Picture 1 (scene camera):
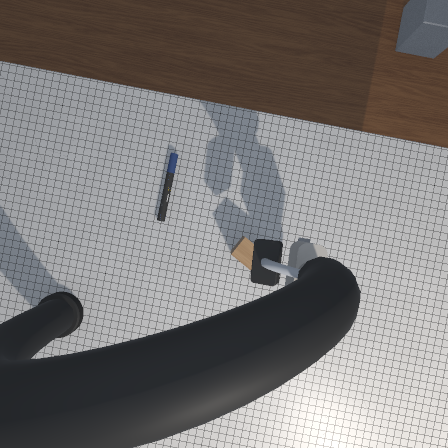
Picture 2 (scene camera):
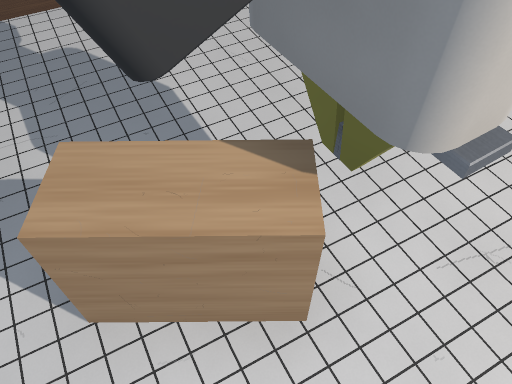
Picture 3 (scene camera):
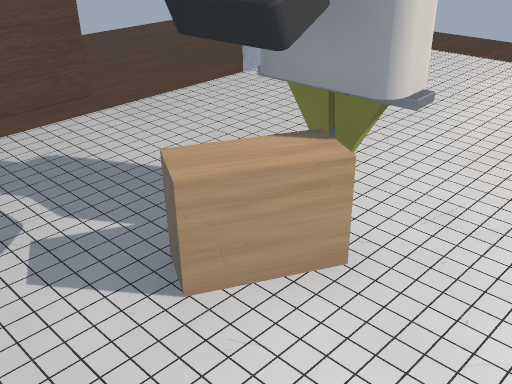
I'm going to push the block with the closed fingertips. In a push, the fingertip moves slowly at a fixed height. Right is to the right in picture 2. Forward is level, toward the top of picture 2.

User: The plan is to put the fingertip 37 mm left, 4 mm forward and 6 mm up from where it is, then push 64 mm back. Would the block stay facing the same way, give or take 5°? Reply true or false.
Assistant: false
